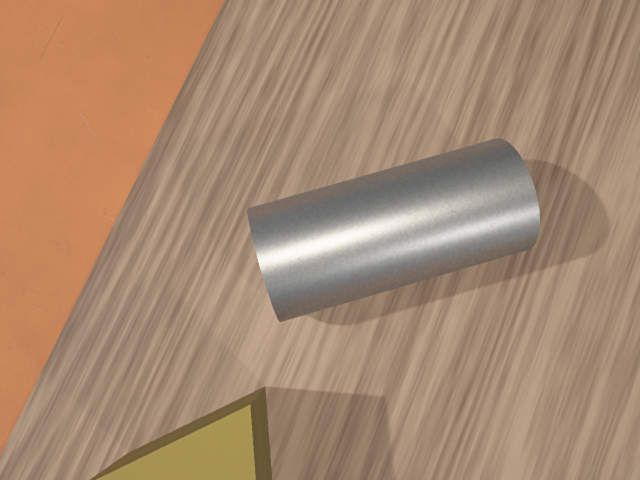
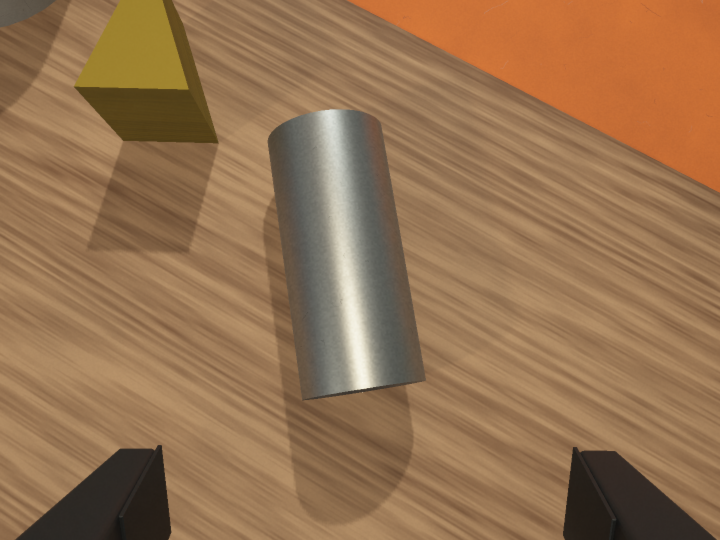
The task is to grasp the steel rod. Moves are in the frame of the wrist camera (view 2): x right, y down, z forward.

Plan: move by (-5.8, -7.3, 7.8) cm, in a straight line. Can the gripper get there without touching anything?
Yes

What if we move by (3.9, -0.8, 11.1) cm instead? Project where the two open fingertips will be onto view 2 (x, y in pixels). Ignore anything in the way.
(376, 356) and (576, 357)

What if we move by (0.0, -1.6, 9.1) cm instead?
(254, 338) and (472, 338)

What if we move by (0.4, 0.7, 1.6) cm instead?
(210, 497) and (559, 499)

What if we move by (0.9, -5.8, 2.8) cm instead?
(245, 179) and (564, 179)
